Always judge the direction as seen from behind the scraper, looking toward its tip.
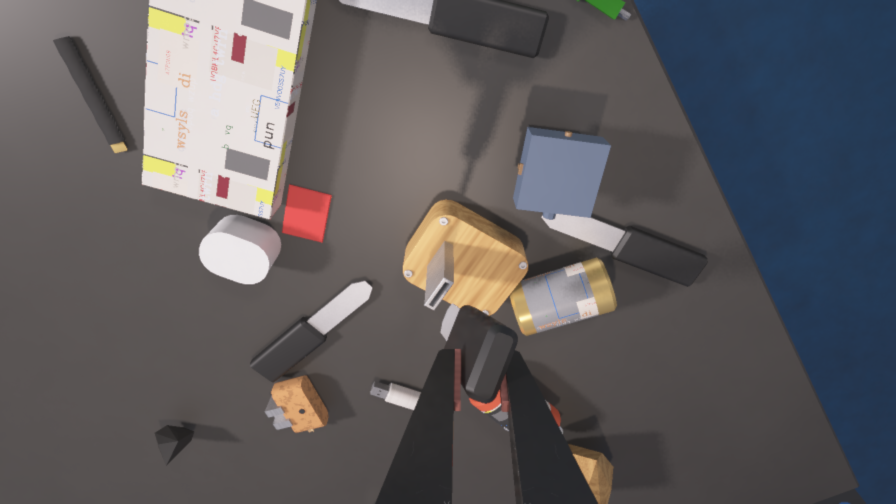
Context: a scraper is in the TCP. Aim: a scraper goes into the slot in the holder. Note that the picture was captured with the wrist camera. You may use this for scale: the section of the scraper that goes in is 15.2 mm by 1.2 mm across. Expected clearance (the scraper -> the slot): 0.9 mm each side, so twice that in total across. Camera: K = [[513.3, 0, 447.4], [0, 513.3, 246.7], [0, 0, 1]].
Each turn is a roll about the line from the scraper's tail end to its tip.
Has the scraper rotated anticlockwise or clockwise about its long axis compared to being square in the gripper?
Clockwise
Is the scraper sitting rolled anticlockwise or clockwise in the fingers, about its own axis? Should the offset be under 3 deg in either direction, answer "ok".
Clockwise
